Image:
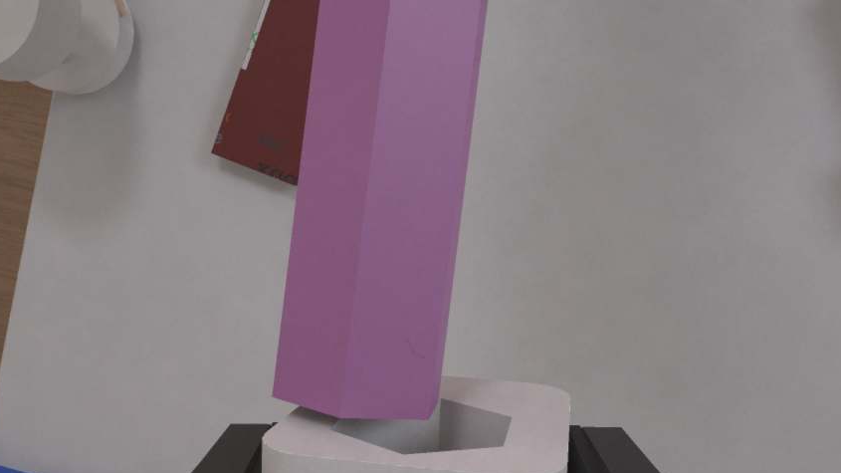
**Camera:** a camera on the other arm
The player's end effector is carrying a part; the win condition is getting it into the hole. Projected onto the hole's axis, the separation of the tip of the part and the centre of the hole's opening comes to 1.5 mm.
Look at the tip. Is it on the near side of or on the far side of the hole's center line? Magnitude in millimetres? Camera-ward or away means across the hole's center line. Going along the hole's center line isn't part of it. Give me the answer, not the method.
Far side, 5 mm
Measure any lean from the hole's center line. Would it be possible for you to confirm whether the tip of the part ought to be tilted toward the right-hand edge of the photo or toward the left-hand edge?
It ought to be tilted toward the right-hand edge.
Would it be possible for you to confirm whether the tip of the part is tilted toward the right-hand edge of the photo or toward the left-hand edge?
It is tilted toward the left-hand edge.
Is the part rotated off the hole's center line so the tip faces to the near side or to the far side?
Near side
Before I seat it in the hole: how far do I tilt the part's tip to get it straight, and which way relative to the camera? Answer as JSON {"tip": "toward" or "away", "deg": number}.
{"tip": "away", "deg": 4}
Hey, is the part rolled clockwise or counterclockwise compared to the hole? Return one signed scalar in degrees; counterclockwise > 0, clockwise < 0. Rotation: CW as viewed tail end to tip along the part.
4
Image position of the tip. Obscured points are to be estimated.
(358, 400)
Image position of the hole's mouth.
(424, 423)
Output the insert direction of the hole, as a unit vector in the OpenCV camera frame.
[-0.04, 1.00, 0.09]
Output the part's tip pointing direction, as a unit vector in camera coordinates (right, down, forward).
[-0.12, 0.99, 0.01]
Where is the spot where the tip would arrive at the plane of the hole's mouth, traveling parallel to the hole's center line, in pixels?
(358, 410)
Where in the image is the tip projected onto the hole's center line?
(424, 412)
